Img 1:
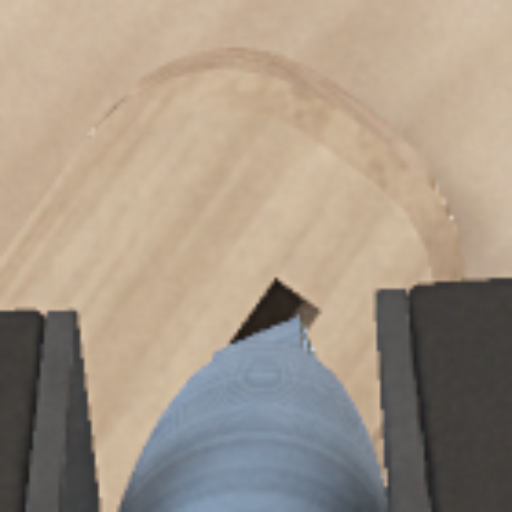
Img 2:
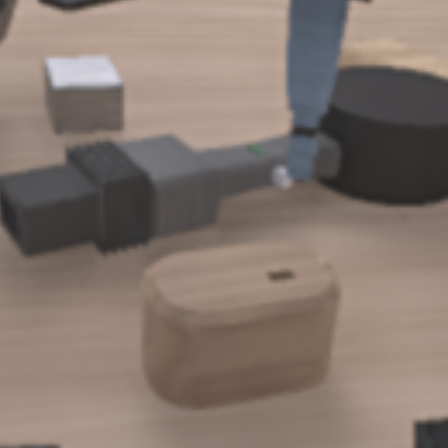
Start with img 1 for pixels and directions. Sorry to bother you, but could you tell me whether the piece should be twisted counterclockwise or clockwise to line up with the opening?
Counterclockwise
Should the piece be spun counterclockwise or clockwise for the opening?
Counterclockwise
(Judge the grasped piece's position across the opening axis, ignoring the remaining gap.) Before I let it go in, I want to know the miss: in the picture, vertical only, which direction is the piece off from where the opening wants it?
Up
